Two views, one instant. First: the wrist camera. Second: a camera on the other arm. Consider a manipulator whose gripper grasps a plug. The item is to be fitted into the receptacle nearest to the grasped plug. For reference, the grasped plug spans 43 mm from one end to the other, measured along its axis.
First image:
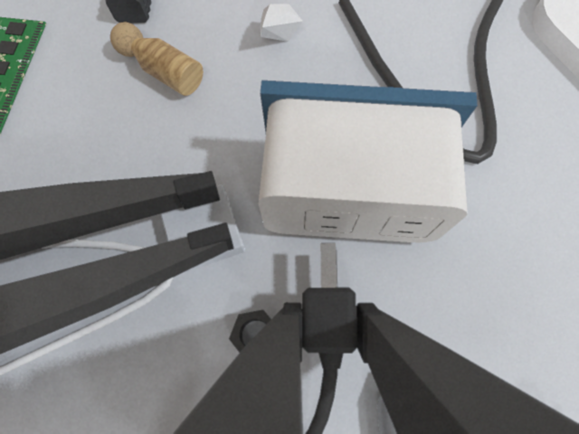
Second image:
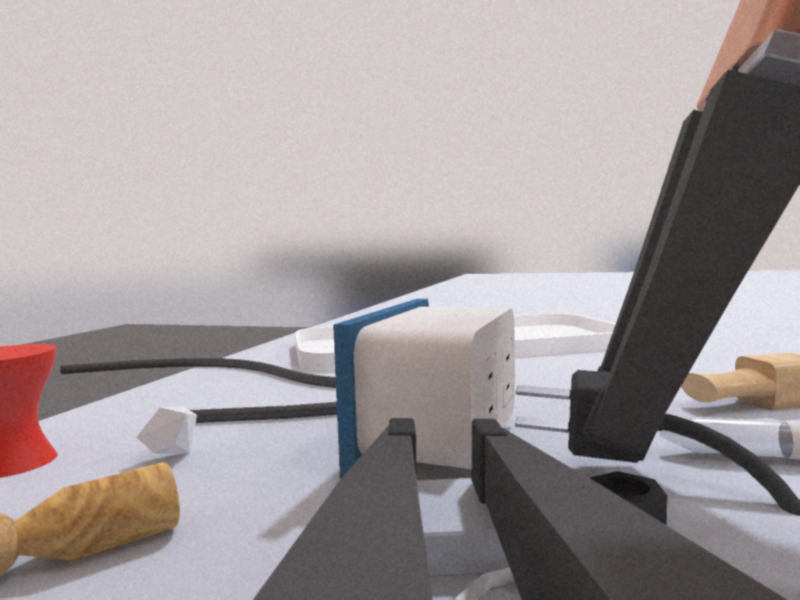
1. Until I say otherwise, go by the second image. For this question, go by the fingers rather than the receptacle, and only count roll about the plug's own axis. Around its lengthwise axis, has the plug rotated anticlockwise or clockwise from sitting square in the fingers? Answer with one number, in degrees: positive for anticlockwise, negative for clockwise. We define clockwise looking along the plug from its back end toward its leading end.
8

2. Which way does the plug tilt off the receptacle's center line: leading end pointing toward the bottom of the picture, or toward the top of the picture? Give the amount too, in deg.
up, 1°

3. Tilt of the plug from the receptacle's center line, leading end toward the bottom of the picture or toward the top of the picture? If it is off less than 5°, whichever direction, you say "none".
none

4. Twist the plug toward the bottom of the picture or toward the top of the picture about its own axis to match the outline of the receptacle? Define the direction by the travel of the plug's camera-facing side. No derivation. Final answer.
up

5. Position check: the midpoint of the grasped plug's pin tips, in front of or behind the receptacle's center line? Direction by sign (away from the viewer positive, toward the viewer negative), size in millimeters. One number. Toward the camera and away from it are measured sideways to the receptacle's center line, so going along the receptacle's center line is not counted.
1.5

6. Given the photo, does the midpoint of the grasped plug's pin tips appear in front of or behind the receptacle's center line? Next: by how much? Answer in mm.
behind, 1.5 mm

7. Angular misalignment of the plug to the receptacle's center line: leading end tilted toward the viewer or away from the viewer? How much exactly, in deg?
toward, 4°

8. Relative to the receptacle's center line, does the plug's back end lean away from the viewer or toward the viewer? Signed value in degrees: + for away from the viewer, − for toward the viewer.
4

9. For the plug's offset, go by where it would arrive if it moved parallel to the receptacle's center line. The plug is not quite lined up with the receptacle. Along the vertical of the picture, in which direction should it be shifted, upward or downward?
Upward

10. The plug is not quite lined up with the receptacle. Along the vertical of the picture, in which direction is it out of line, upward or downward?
Downward
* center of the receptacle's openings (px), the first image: (330, 222)
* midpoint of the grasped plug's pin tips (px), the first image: (328, 246)
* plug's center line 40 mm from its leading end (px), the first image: (330, 343)
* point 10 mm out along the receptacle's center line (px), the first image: (329, 245)
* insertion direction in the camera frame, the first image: [0.07, -0.94, 0.32]
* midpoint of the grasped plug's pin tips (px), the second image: (516, 405)
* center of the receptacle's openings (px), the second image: (490, 392)
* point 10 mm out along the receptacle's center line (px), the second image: (517, 394)
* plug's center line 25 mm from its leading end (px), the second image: (587, 412)
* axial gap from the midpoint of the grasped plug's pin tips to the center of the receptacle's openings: 9.4 mm
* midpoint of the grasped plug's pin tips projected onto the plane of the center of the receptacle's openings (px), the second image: (491, 403)
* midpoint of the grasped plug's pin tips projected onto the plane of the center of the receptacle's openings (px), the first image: (329, 225)
